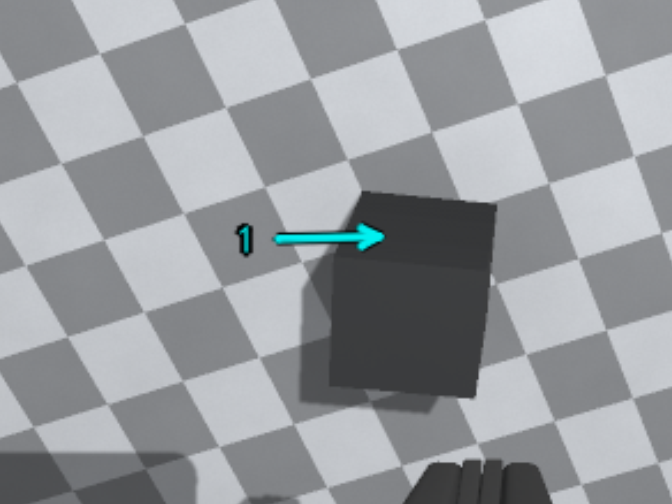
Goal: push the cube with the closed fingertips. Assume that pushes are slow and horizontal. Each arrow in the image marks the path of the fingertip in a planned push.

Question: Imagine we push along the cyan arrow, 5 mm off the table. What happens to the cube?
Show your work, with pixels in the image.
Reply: The push goes from (278, 239) to (379, 236).
In the image, it goes mostly right.
The center of mass is at (416, 291). Projected to the push's height, it's at (423, 266).
The push's line passes above the center of mass.
Pushing right, above the center of mass, turns it clockwise.
Answer: It slides, and turns clockwise by about 10° (seen from above).
